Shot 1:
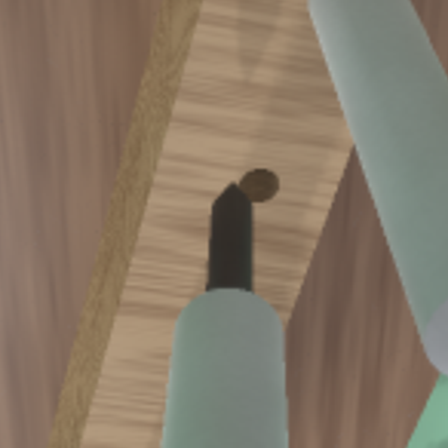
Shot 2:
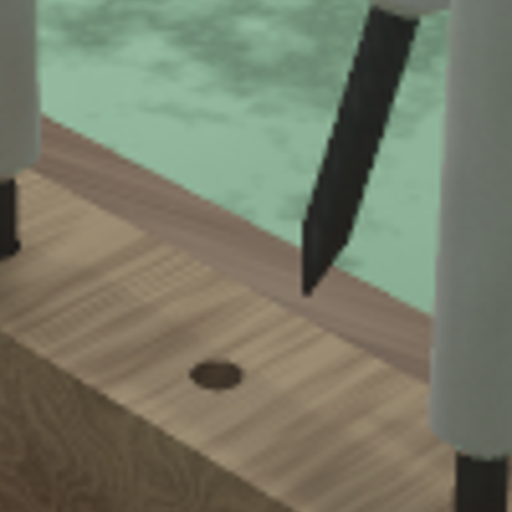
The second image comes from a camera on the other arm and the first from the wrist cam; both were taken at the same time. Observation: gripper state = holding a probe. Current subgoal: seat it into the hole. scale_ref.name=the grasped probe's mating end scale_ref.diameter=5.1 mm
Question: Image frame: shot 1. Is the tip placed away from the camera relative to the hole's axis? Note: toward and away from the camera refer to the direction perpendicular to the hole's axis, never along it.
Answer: no

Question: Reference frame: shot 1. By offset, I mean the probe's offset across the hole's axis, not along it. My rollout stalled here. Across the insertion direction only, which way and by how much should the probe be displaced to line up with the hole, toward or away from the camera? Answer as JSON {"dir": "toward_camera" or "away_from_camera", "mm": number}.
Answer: {"dir": "away_from_camera", "mm": 8.5}

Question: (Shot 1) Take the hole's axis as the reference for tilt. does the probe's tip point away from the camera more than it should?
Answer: yes

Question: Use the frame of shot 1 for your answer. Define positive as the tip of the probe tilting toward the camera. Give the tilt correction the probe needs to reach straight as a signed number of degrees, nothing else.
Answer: 13

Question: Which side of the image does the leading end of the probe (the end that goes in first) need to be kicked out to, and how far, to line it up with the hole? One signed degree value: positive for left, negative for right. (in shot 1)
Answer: 5°
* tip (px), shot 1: (233, 184)
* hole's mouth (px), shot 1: (259, 185)
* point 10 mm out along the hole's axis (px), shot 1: (269, 231)
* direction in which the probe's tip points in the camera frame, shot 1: [0.00, -0.37, 0.93]
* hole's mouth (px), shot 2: (216, 375)
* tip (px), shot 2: (306, 294)
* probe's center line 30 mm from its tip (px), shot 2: (386, 42)
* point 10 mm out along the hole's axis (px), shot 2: (217, 294)
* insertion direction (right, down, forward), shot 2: [-0.01, 0.89, 0.45]
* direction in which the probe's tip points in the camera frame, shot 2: [-0.24, 0.87, 0.44]
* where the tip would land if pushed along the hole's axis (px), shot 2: (304, 375)
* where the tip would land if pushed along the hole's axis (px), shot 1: (224, 140)
